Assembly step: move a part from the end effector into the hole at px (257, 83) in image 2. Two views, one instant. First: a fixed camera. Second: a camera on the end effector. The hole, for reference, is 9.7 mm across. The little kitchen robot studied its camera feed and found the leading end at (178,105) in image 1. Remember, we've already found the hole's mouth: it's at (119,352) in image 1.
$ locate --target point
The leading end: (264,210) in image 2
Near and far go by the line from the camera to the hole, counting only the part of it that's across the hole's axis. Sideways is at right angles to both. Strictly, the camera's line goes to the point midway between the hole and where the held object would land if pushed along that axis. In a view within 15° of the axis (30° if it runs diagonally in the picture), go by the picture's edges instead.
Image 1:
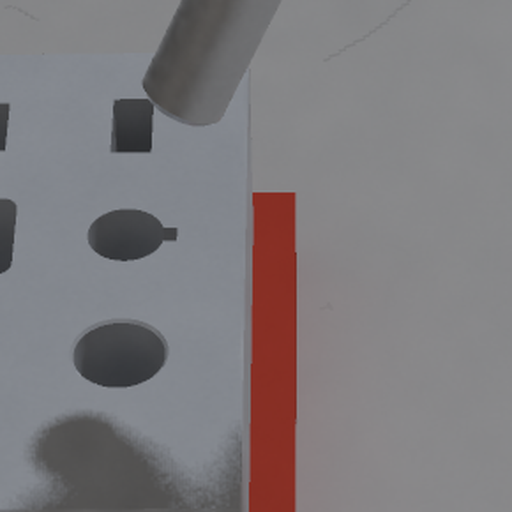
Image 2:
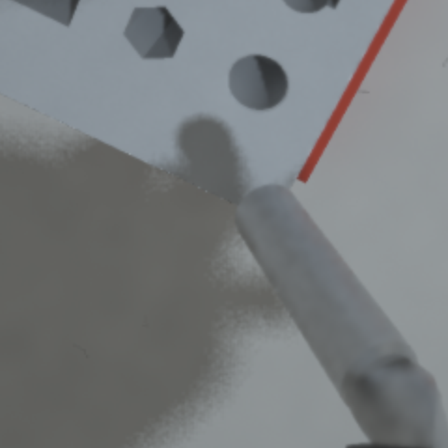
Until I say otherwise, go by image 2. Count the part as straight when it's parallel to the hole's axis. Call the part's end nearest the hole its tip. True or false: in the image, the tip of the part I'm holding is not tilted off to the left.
False
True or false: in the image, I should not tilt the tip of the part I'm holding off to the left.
True
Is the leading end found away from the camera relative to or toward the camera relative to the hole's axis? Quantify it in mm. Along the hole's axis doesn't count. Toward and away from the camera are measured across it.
0.9 mm away
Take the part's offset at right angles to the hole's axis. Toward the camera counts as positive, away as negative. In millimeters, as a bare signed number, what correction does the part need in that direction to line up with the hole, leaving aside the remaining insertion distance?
0.9
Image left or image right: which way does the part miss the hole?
Image right
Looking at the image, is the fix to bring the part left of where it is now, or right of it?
The fix is to bring it left.
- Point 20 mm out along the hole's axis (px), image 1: (108,209)
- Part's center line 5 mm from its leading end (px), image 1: (200,62)
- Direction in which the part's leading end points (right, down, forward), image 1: [-0.41, 0.75, 0.51]
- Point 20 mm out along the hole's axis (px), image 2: (232,138)
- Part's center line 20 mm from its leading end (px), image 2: (323,295)
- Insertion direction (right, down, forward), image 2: [0.08, -0.37, 0.93]
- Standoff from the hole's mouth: 33.3 mm
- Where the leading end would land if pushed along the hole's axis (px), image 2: (298,104)
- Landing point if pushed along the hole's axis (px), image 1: (190,352)
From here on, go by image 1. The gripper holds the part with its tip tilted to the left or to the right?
The tip is tilted to the left.
